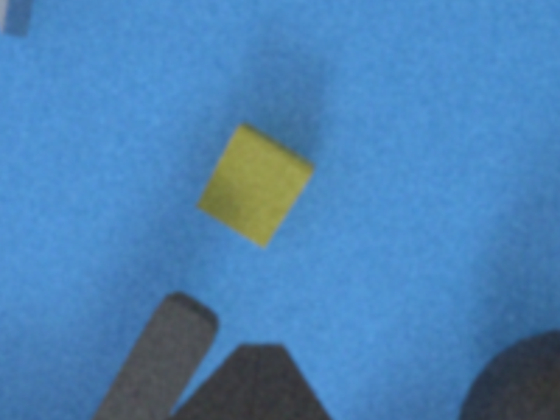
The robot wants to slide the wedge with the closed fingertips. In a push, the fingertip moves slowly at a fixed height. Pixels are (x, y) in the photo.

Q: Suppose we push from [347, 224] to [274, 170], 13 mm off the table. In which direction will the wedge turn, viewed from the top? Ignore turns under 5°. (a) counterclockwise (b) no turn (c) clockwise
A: a
